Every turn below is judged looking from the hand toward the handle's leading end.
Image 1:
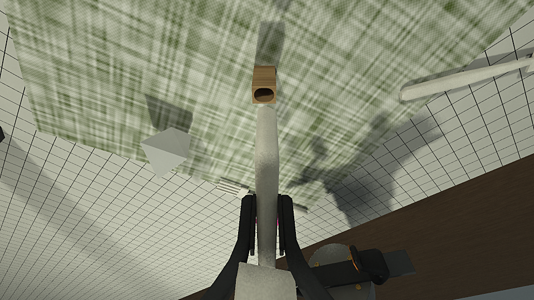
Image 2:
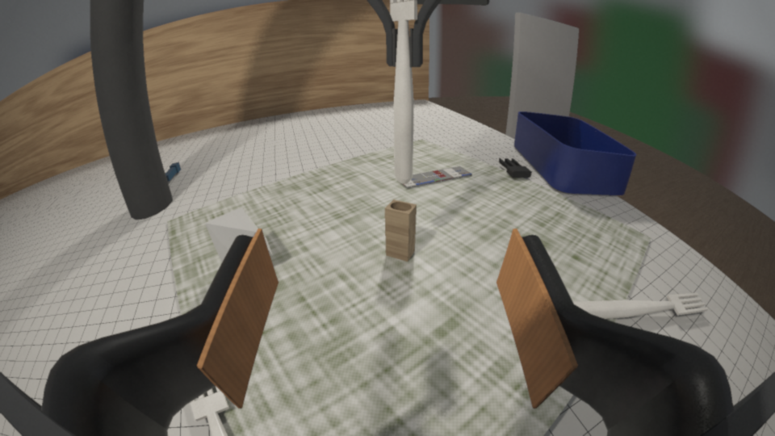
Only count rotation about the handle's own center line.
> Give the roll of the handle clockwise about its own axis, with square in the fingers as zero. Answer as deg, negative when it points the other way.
26
